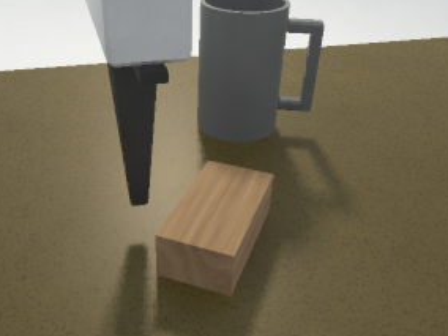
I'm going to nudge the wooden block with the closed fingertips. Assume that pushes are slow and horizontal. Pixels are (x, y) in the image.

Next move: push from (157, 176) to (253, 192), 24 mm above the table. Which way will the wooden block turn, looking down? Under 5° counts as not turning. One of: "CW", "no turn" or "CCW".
CW
